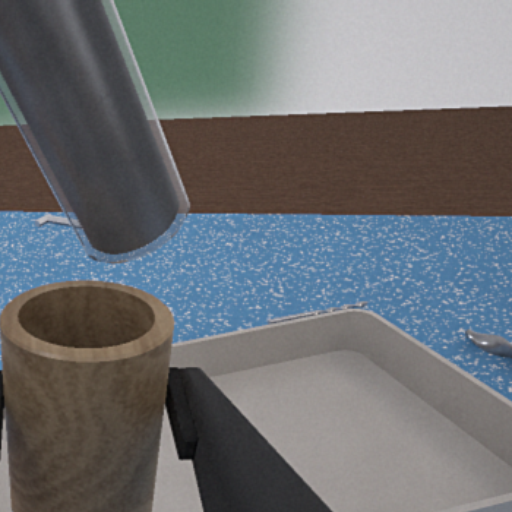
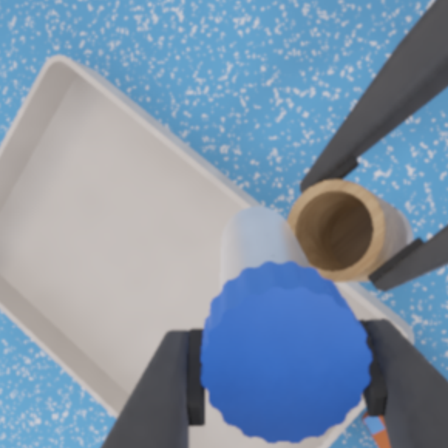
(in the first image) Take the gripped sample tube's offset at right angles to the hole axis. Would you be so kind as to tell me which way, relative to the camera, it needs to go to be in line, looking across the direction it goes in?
Toward the camera
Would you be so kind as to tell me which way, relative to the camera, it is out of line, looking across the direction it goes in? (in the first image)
Away from the camera
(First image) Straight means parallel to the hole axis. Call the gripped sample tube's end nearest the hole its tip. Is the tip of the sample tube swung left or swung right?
It's swung right.
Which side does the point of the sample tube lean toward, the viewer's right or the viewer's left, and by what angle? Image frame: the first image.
The viewer's right, 25°
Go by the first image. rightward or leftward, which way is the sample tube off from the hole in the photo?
rightward
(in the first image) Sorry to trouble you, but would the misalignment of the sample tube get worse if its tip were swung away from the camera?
Yes
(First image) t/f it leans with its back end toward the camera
true
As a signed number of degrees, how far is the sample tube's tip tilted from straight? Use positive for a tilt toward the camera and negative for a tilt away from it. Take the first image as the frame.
-13°
